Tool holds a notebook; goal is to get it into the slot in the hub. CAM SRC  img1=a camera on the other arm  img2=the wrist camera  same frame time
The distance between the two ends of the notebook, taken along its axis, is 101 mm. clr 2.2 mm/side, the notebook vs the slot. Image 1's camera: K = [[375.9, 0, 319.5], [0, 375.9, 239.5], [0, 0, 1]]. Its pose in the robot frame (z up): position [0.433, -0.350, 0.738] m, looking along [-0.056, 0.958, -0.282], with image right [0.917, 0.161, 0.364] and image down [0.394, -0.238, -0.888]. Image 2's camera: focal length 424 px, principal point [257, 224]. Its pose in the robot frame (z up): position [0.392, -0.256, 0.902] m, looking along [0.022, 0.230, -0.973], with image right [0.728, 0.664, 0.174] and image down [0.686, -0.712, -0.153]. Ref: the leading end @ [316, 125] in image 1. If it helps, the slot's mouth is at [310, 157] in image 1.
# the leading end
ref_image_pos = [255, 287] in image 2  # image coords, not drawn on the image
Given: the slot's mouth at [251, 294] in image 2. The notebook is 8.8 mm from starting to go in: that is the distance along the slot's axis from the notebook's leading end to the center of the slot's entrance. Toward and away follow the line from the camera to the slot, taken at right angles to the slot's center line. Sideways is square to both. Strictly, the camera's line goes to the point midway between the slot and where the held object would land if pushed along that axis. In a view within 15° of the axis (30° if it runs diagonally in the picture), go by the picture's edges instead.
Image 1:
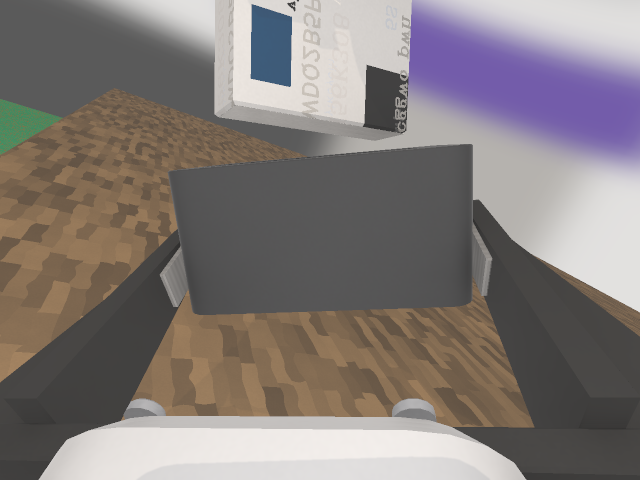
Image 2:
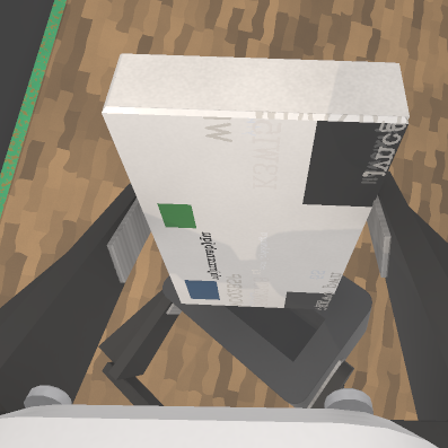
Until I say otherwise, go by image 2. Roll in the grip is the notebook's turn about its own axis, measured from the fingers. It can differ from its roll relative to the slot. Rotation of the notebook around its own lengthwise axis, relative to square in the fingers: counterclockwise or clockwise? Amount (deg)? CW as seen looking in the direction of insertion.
Clockwise, 1°

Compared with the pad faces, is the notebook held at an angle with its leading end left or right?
Left

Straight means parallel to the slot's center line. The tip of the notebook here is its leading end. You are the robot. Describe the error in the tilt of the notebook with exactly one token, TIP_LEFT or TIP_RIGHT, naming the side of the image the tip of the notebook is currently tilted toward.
TIP_LEFT

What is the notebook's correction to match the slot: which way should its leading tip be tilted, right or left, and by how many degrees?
Right, 11 degrees

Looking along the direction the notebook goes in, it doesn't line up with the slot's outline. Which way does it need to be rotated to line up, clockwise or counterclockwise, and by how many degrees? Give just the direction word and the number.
clockwise 38

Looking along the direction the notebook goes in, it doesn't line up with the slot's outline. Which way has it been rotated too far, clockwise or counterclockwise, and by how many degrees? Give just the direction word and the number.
counterclockwise 38
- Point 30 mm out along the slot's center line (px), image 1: [299, 46]
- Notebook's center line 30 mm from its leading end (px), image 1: [319, 19]
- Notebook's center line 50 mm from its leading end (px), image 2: [255, 221]
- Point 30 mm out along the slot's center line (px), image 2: [235, 269]
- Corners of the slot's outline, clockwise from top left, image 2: [215, 238], [325, 318], [293, 362], [184, 273]
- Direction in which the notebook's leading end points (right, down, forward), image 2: [-0.01, 0.51, 0.86]
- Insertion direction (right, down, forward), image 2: [0.17, 0.45, 0.88]
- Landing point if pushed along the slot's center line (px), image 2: [258, 294]
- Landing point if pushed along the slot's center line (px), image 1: [319, 156]

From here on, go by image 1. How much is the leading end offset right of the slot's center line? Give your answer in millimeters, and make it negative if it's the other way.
2.7
